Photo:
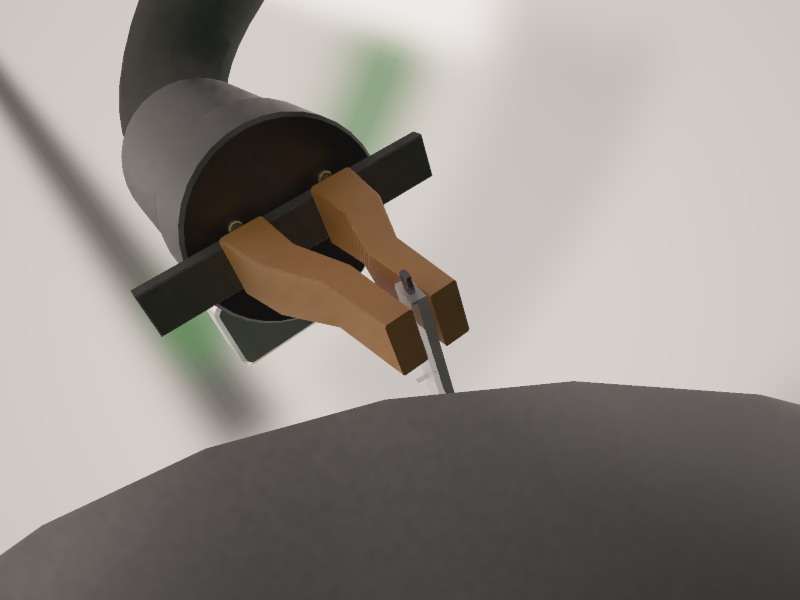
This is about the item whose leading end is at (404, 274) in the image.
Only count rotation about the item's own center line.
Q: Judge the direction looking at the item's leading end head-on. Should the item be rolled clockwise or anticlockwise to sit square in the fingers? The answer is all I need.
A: anticlockwise
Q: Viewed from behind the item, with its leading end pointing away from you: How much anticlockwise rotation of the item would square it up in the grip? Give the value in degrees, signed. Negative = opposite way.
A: -10
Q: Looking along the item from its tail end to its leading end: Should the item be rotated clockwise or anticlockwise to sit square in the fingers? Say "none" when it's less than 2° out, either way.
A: clockwise
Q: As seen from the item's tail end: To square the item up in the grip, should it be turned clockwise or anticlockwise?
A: clockwise
